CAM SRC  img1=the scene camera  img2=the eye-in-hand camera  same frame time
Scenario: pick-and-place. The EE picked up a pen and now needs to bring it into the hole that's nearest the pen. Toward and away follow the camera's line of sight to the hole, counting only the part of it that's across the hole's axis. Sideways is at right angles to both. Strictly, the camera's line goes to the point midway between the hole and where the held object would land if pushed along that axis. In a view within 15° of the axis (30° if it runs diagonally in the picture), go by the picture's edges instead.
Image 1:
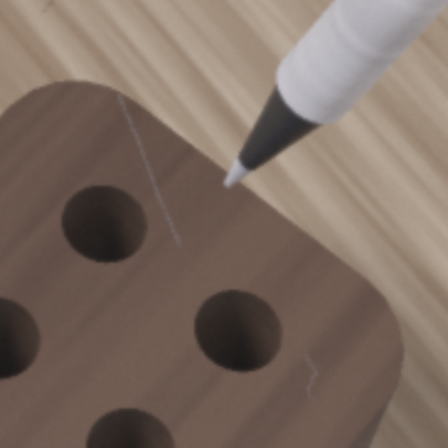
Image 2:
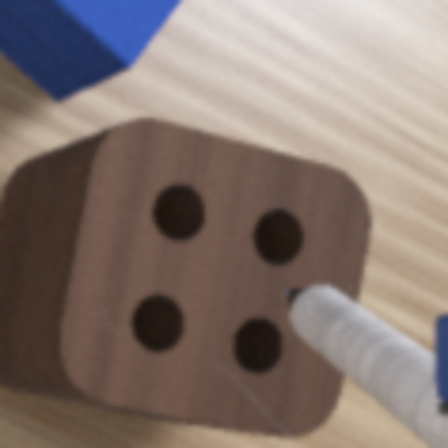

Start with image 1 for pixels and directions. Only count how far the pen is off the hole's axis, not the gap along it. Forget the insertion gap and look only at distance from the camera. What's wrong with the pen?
Too close to the camera.
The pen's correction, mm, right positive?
5.7 mm
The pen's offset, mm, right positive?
-5.7 mm
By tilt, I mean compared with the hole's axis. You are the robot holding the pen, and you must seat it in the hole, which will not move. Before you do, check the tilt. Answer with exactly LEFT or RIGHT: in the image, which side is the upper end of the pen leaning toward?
RIGHT
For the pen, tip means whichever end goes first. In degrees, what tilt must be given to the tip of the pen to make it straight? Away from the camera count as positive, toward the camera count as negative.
+9°
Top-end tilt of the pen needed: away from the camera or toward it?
The top end needs tilting 9° toward the camera.
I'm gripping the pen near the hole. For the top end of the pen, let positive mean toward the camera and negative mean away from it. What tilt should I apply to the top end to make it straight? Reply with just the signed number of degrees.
9
